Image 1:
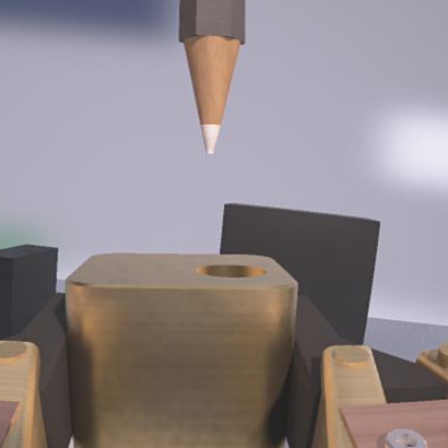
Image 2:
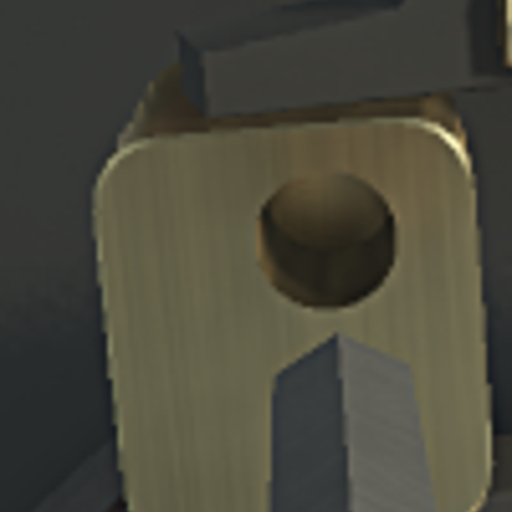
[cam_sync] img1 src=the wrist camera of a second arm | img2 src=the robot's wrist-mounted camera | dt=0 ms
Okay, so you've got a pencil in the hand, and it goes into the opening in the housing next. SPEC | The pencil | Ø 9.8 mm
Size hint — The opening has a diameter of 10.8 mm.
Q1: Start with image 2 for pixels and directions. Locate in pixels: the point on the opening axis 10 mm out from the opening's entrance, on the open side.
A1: (324, 269)

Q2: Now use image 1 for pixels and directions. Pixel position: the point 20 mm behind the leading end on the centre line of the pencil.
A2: (212, 21)

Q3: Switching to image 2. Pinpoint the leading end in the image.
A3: (339, 344)

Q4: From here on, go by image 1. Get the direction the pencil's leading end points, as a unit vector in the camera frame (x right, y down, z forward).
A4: [-0.02, 0.98, 0.20]

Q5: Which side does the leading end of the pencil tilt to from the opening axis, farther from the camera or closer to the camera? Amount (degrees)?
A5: farther, 1°

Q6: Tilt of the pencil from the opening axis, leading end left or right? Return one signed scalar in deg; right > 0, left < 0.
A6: -1

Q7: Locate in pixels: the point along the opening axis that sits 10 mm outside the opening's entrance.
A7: (233, 204)

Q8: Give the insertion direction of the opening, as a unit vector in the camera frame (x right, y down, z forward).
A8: [-0.01, 0.99, 0.17]

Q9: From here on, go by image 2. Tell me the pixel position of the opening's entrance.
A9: (326, 240)

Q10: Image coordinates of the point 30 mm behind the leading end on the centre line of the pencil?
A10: (349, 470)

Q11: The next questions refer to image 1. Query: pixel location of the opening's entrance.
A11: (231, 270)

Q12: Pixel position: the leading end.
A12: (209, 153)

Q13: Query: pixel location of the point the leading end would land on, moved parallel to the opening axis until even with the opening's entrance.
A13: (207, 271)

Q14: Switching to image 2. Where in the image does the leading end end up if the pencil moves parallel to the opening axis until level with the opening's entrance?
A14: (341, 287)

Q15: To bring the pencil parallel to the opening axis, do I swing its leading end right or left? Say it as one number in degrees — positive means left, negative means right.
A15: -1

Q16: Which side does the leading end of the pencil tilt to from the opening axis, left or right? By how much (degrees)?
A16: left, 1°
